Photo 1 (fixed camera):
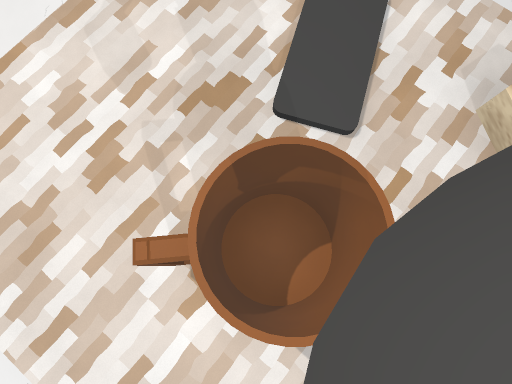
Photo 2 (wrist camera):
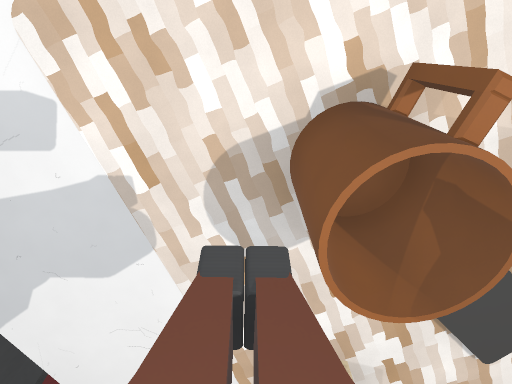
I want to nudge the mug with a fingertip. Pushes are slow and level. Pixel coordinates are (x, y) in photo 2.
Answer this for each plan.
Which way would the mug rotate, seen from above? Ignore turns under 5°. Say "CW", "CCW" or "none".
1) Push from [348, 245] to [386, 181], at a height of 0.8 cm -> CCW
